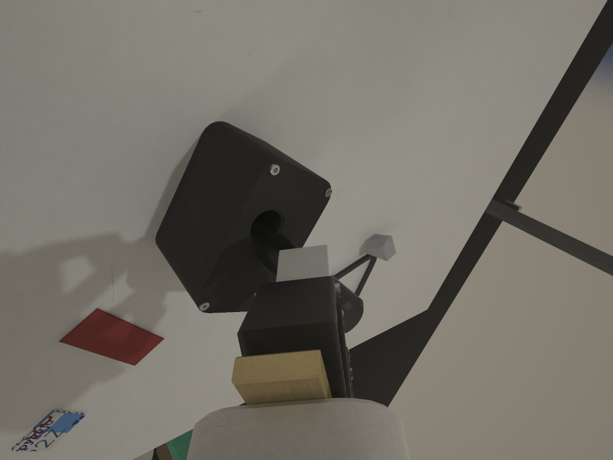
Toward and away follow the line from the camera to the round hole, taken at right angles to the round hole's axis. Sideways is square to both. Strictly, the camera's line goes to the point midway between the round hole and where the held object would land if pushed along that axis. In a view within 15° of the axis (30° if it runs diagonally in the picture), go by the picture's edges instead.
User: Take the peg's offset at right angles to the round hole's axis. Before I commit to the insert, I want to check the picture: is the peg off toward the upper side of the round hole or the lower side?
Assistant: It's off toward the lower side in the picture.
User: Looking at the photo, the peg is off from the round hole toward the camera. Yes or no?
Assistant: No
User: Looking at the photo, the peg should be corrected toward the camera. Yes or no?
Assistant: Yes
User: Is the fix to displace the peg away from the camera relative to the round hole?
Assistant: No
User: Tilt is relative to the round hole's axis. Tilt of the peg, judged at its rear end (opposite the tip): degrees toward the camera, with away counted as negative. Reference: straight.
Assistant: 5°
